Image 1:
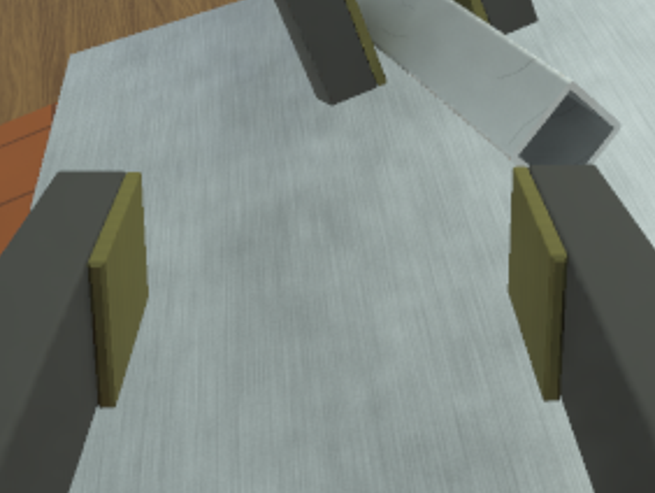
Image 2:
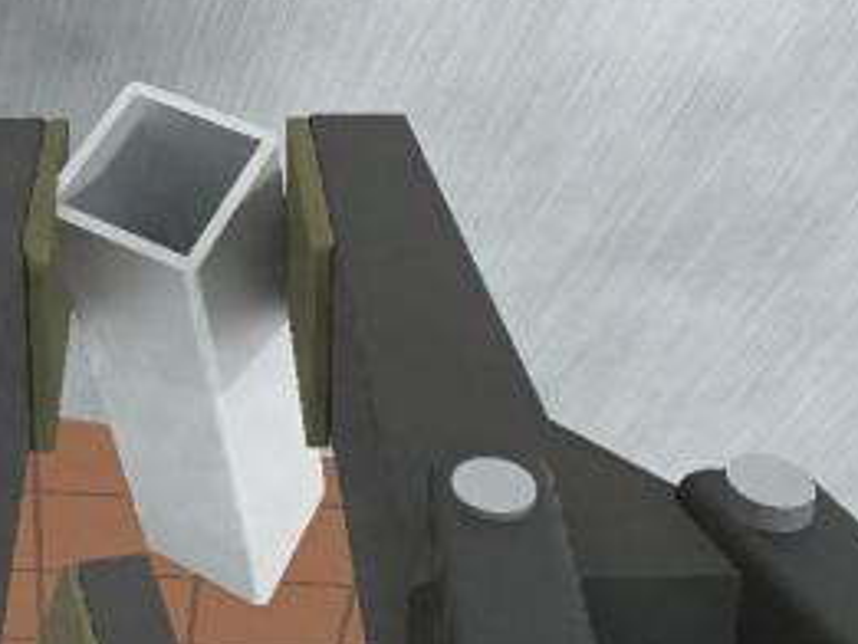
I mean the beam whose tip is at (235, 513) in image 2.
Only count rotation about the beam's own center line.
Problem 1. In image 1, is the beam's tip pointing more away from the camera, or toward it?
toward
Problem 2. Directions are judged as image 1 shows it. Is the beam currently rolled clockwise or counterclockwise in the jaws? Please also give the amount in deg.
31.1 degrees counterclockwise
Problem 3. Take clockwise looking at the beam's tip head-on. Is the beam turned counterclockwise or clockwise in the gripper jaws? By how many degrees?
31.1 degrees counterclockwise
